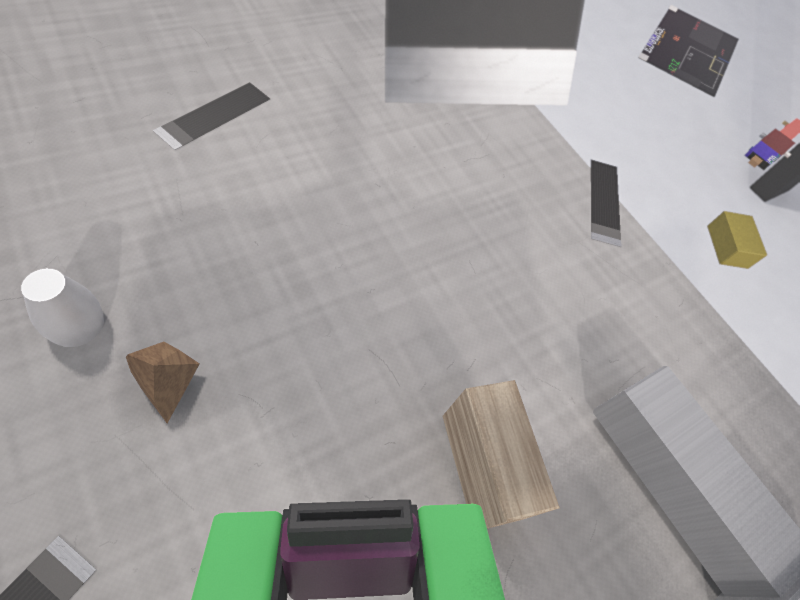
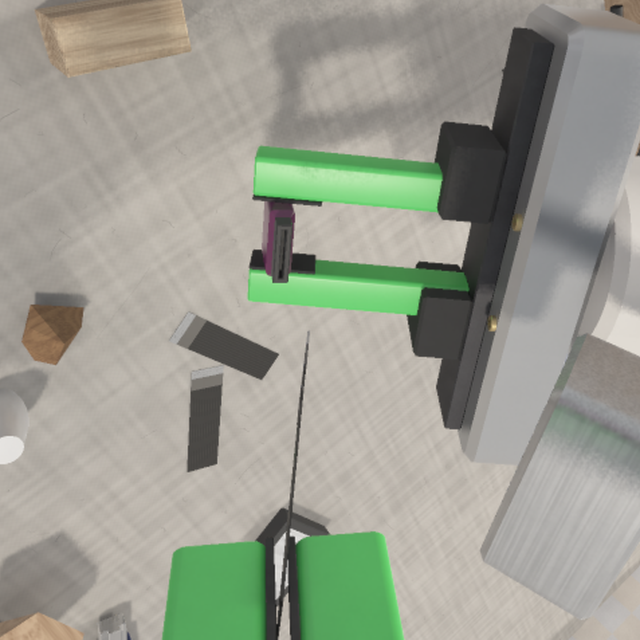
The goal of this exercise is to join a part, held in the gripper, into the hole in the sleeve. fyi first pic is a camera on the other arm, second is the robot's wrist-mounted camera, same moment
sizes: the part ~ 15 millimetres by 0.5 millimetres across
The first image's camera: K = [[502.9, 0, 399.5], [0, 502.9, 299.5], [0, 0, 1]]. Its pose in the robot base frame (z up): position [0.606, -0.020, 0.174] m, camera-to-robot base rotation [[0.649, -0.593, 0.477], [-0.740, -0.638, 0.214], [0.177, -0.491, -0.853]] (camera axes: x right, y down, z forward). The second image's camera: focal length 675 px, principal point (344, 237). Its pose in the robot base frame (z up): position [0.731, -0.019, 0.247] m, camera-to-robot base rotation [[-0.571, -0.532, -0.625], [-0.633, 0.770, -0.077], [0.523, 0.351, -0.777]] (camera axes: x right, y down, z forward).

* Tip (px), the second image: (305, 361)
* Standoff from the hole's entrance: 61.9 mm
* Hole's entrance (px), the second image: (282, 255)
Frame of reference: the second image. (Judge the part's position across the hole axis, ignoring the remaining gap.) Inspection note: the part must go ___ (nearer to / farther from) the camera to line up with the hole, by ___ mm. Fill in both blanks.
Farther from, 10.4 mm
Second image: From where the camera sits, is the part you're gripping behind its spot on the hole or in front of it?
In front
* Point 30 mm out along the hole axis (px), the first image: (351, 385)
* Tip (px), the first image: (476, 103)
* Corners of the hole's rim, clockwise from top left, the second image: (282, 230), (286, 230), (282, 278), (278, 278)
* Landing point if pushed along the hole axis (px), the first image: (414, 496)
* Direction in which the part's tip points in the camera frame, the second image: [0.01, -0.47, 0.88]
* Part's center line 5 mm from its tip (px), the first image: (482, 34)
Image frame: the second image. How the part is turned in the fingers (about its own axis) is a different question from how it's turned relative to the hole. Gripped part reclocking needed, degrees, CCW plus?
+5.9°
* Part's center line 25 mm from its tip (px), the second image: (295, 457)
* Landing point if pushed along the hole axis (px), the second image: (276, 223)
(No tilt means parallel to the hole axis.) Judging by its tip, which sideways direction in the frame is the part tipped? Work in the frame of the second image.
Right
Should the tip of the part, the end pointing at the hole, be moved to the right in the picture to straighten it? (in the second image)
No
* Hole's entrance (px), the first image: (350, 514)
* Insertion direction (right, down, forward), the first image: [-0.06, 0.77, 0.64]
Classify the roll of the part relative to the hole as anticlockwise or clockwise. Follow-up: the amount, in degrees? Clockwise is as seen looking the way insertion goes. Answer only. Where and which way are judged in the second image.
0.9 degrees clockwise
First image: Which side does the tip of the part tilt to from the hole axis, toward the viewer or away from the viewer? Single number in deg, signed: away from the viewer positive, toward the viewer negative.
-10.7
